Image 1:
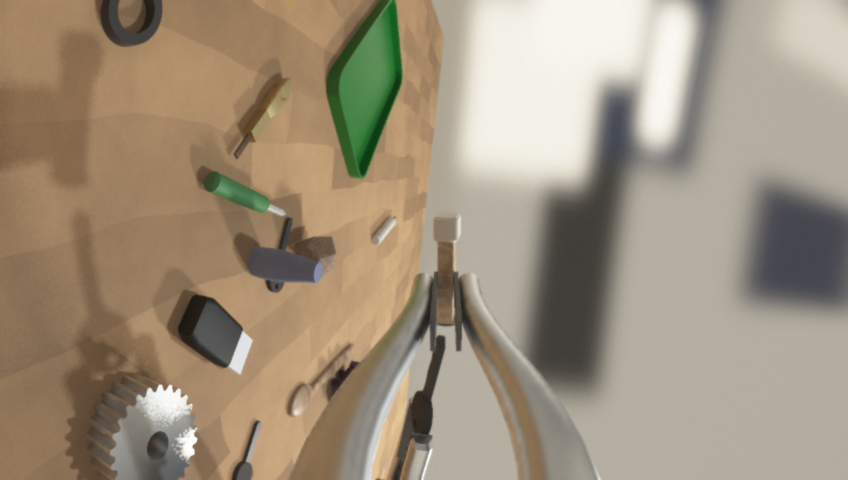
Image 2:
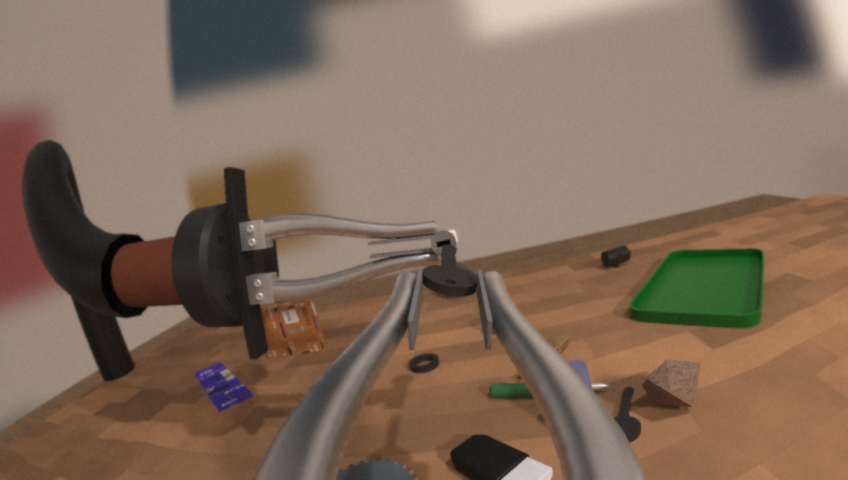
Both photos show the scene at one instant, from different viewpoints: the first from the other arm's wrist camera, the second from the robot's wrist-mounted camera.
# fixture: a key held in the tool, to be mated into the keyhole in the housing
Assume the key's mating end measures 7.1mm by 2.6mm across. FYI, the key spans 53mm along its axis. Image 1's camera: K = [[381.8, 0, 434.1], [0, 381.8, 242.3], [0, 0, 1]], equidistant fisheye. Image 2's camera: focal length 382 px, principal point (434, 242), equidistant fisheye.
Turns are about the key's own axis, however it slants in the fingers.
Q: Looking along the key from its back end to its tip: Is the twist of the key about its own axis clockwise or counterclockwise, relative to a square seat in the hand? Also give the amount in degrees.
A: 10.8° clockwise

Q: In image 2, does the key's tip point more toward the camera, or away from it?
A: Away

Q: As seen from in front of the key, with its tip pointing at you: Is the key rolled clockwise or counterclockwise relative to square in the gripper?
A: Counterclockwise

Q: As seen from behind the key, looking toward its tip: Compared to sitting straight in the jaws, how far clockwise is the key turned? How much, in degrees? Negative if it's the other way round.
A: 10.8
